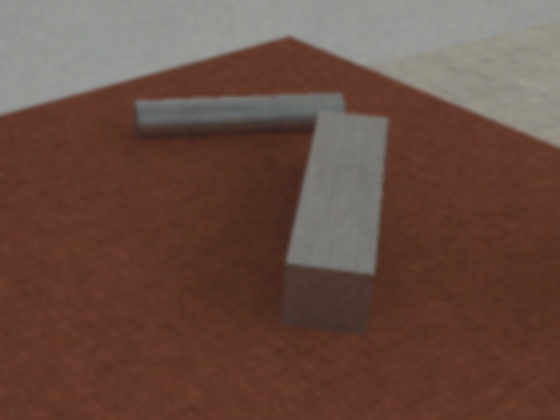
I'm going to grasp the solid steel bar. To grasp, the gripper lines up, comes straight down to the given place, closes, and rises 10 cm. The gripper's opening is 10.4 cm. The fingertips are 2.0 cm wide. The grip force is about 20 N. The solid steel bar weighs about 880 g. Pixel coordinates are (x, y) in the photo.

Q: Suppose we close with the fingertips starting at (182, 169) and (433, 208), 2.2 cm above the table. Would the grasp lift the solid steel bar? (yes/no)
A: yes
